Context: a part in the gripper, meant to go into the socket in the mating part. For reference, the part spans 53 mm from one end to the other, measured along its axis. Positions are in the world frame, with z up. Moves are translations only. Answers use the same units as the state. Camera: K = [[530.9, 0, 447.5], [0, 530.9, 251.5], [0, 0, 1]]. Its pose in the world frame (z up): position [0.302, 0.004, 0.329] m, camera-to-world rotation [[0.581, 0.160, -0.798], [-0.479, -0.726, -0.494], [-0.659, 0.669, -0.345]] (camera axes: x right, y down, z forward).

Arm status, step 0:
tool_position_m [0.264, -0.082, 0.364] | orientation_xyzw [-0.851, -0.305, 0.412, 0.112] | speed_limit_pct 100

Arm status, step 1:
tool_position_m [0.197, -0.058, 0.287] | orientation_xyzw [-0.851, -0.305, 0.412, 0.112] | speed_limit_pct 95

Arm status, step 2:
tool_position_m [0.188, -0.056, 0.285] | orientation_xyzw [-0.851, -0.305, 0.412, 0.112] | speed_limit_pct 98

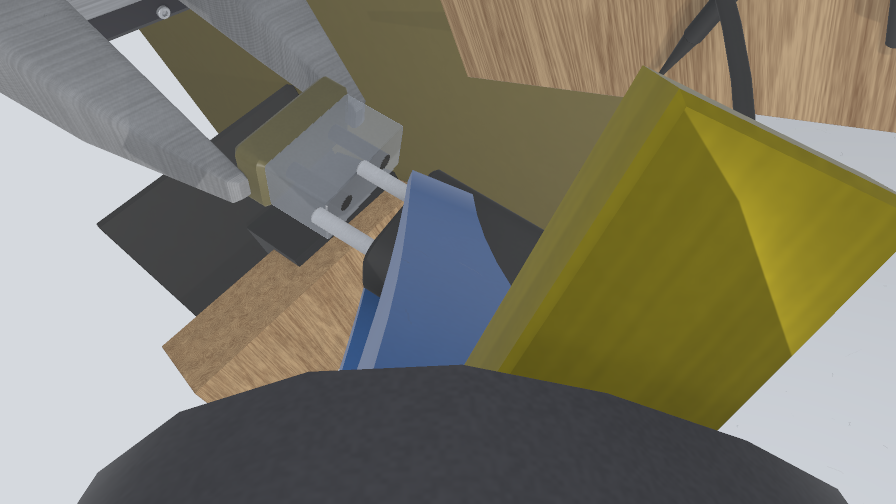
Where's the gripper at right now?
[0.188, -0.056, 0.285]
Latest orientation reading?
[-0.851, -0.305, 0.412, 0.112]
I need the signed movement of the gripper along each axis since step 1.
[-0.009, 0.002, -0.002]
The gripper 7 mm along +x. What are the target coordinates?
[0.195, -0.056, 0.285]
